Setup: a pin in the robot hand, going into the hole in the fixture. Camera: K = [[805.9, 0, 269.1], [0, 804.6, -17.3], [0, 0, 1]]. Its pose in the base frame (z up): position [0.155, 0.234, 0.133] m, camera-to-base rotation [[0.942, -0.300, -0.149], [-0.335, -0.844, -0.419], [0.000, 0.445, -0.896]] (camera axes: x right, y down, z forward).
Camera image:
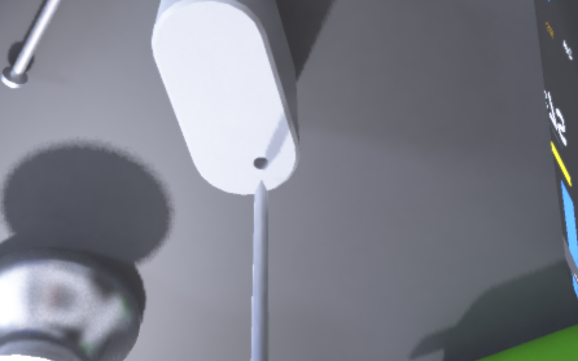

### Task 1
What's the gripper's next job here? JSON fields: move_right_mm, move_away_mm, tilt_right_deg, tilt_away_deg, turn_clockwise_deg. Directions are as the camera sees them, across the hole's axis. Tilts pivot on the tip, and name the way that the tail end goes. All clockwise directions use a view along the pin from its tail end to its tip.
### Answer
{"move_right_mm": -0.1, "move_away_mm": -2.7, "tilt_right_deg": 0, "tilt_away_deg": 1, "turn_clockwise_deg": 0}
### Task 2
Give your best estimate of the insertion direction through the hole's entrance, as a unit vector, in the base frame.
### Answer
[0.00, 0.00, -1.00]
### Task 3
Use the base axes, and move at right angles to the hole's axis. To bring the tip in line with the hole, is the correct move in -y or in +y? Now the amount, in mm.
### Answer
3 mm +y
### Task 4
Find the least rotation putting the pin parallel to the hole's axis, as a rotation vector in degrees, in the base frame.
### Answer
[1, 0, 0]
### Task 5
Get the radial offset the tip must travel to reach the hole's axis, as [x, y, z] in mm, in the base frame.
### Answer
[0.8, 2.6, 0.0]
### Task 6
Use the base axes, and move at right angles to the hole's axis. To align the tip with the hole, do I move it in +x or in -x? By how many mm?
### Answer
1 mm +x
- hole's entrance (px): (261, 163)
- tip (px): (261, 180)
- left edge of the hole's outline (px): (253, 163)
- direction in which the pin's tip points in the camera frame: [0.00, -0.43, 0.90]
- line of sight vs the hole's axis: 39°
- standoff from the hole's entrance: 1 mm
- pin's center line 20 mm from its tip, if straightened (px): (260, 270)
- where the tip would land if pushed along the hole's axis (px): (261, 175)
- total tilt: 1°
